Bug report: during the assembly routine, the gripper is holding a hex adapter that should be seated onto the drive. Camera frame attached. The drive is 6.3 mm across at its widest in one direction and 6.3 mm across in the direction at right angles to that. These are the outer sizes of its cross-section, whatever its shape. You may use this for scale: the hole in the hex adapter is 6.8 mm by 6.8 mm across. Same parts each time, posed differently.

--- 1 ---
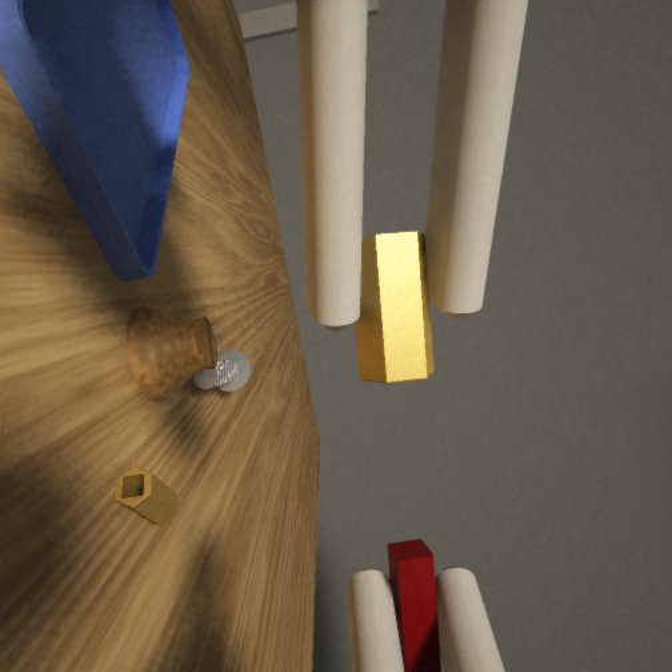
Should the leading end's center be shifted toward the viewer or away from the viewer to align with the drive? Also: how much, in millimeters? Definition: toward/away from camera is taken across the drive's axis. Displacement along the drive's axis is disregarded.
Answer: 0.0 mm
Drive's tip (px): [409, 549]
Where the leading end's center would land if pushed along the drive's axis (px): [409, 549]
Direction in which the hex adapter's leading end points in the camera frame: [0.09, 0.99, 0.09]

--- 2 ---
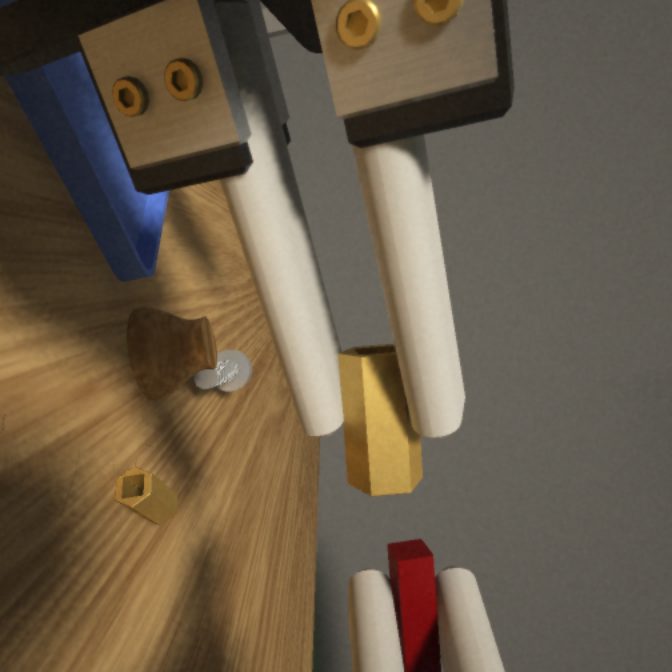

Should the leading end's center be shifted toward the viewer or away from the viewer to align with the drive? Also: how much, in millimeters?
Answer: Toward, 0.7 mm
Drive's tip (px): [409, 549]
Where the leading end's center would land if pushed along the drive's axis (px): [390, 547]
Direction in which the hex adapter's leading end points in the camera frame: [0.08, 0.99, 0.13]

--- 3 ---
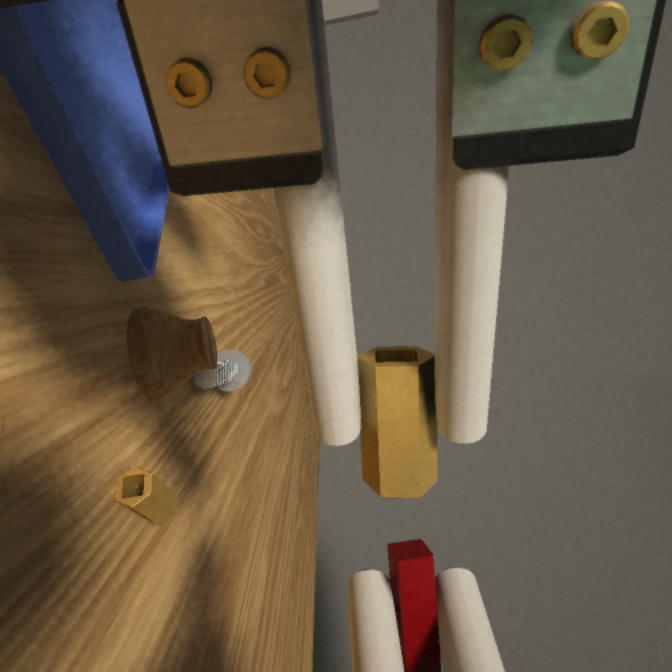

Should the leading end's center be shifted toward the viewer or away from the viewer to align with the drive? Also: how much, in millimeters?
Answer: Toward, 2.5 mm
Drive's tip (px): [409, 549]
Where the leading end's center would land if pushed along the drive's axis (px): [404, 542]
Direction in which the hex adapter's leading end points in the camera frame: [0.07, 0.96, 0.25]
